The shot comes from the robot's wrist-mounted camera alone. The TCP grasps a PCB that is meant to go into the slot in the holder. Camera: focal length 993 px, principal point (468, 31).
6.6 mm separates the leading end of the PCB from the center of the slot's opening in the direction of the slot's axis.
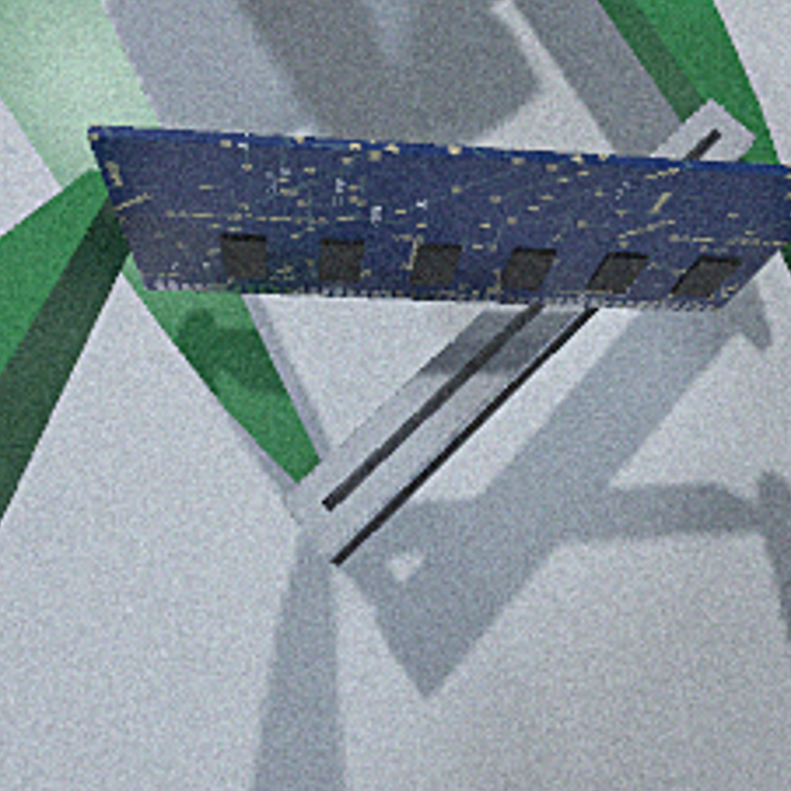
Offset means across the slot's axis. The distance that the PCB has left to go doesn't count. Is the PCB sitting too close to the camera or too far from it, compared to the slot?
Too close
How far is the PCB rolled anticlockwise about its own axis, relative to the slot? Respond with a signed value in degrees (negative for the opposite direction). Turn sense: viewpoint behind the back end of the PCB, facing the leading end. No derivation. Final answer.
-43
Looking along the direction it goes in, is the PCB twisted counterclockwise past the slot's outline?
No.
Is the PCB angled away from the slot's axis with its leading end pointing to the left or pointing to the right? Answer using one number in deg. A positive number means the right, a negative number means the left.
-4
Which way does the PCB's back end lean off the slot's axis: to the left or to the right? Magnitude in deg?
4° right
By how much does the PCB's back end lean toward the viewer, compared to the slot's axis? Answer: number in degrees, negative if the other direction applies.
-6
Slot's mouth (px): (542, 300)
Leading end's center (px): (440, 296)
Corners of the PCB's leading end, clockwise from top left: (162, 280), (701, 303), (702, 312), (160, 290)
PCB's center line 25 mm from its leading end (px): (459, 237)
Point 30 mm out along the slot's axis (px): (562, 246)
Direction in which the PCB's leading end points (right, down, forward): [-0.13, 0.56, 0.82]
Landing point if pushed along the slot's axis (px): (439, 307)
